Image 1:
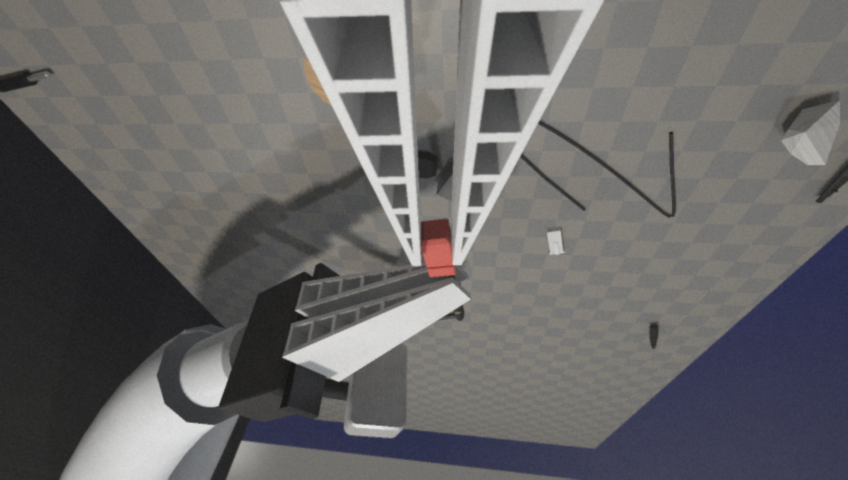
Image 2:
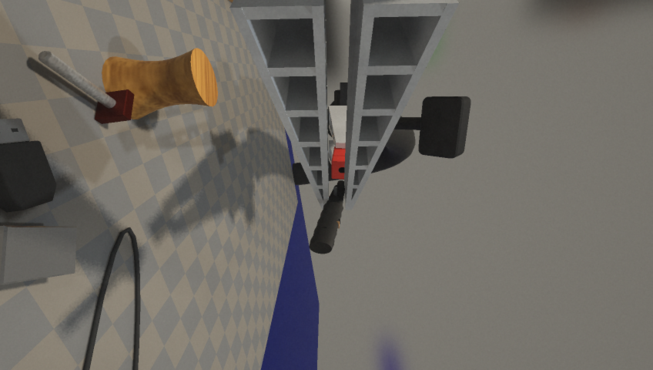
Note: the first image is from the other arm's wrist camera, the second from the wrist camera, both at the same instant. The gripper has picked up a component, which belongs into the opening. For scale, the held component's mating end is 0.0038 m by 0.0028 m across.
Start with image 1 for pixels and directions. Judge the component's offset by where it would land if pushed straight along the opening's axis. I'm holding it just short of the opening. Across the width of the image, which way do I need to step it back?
To the left.
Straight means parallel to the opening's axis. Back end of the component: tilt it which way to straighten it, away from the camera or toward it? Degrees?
Toward the camera, 6°
